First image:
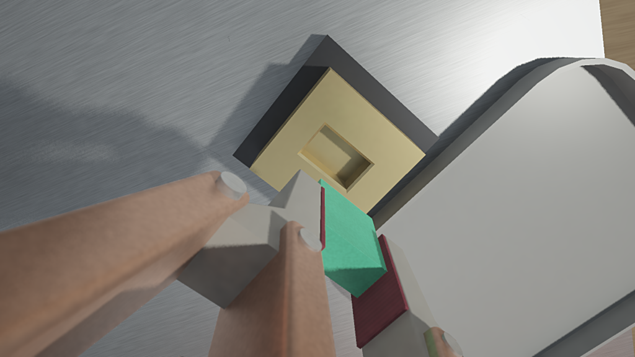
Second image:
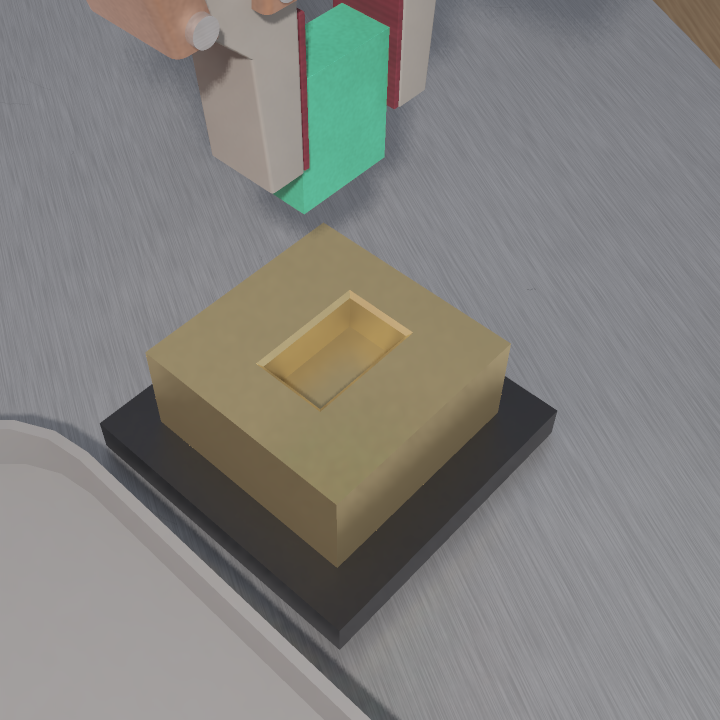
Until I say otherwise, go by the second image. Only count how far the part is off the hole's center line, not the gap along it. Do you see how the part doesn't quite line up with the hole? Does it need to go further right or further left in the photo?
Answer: It needs to go further right.
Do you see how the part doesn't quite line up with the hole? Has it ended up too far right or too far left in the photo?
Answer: It's ended up too far left.
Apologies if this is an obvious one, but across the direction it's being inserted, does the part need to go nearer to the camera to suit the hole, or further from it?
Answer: nearer
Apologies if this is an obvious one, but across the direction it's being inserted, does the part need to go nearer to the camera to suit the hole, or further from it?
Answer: nearer
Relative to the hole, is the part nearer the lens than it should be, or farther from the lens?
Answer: Farther
